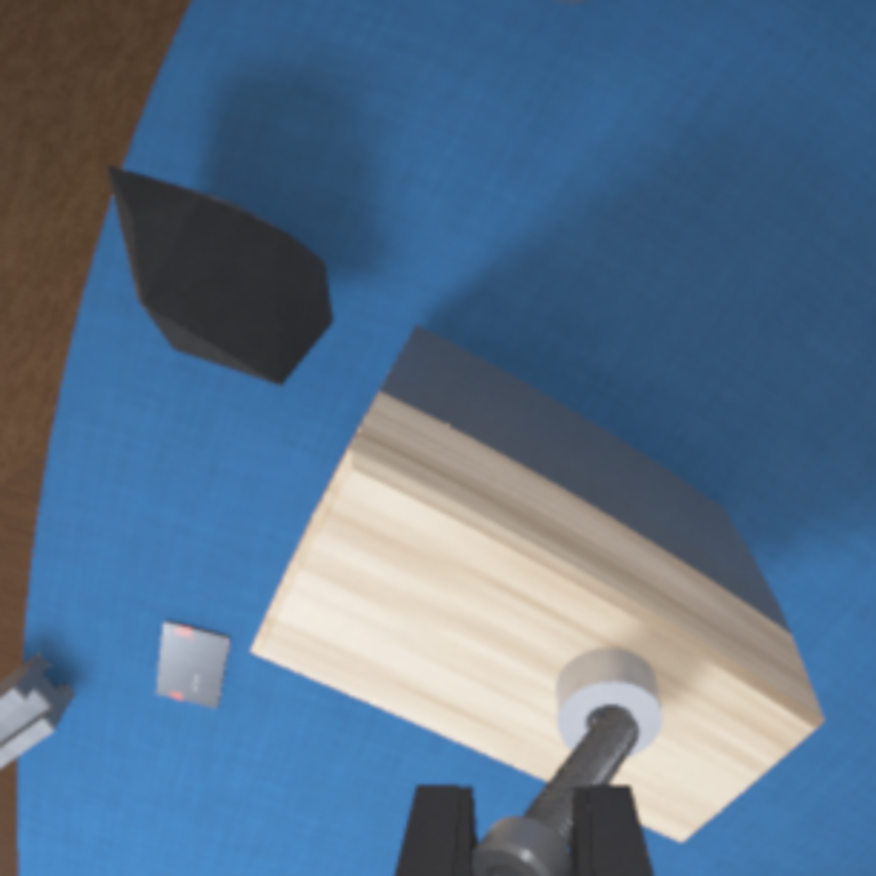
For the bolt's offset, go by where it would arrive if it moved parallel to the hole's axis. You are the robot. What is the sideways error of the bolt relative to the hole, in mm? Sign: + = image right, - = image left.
+1.4 mm
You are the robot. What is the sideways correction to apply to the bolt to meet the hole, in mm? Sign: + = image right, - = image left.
-1.4 mm
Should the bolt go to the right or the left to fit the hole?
It should go to the left.
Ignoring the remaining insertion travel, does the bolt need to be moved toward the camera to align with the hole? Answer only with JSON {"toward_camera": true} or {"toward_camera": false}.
{"toward_camera": false}
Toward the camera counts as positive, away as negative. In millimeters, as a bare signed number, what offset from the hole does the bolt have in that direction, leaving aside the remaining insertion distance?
7.4
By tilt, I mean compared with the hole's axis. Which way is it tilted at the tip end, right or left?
right
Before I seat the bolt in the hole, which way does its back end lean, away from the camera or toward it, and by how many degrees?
Toward the camera, by 16 degrees.
